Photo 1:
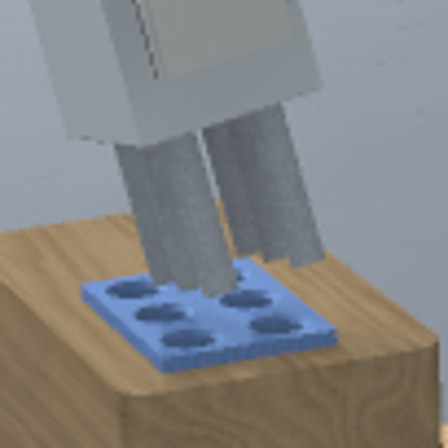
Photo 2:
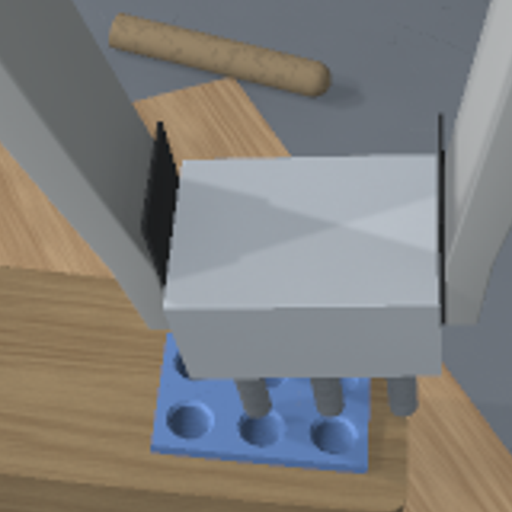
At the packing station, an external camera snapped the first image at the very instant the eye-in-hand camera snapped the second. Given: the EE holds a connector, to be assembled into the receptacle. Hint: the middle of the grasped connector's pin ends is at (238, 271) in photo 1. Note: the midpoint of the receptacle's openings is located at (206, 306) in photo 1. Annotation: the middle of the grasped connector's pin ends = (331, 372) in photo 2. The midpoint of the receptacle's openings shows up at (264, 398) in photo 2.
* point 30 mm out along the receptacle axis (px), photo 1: (197, 87)
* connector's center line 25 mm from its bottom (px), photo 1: (186, 89)
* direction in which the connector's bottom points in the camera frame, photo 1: [0.27, 0.96, 0.02]
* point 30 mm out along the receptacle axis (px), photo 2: (280, 279)
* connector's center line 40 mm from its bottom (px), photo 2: (305, 236)
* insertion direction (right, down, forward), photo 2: [-0.22, 0.65, 0.73]
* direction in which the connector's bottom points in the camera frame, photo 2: [-0.02, 0.52, 0.85]
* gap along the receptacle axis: 7 mm
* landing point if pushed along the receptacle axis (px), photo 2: (326, 398)
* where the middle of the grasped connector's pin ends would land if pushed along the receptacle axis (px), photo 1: (240, 326)
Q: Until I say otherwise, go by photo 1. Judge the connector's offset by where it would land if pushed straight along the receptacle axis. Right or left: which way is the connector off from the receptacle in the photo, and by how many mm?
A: Right, 4 mm
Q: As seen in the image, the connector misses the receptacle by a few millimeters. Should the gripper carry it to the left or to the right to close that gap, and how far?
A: To the left, 4 mm
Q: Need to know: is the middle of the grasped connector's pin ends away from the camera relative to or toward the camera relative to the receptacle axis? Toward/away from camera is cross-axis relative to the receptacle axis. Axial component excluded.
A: toward
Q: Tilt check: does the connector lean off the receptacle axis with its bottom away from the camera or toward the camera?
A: toward
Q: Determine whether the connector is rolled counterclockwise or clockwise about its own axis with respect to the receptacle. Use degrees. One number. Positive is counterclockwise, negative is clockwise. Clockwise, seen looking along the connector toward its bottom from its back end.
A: 0
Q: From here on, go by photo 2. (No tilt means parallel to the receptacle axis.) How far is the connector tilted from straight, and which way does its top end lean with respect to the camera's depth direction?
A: 11 degrees, top end toward the camera
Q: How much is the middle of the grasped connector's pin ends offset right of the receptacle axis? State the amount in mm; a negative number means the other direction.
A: 10
